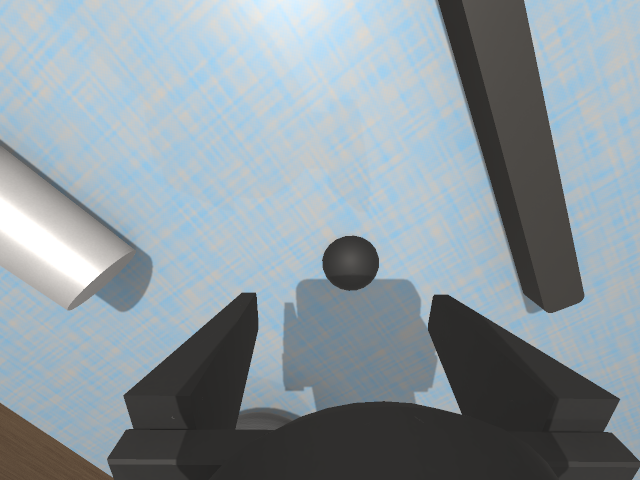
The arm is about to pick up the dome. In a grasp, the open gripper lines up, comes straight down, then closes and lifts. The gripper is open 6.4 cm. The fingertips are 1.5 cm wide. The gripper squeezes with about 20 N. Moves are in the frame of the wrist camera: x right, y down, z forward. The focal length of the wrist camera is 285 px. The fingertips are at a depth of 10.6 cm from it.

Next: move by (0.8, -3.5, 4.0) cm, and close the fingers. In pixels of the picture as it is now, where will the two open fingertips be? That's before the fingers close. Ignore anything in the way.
(289, 221) and (415, 222)

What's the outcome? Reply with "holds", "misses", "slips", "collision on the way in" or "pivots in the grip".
misses

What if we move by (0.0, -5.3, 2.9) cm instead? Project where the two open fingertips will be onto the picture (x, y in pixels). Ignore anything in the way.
(271, 181) and (406, 183)

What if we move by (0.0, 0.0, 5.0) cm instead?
(277, 287) and (394, 288)

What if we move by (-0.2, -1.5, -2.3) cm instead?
(234, 276) and (455, 278)

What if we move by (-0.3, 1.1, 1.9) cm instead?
(261, 325) and (406, 326)

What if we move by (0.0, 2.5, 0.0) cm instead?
(257, 377) and (430, 378)

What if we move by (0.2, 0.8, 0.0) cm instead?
(262, 332) and (435, 333)

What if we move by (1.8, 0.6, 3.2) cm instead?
(309, 306) and (442, 307)
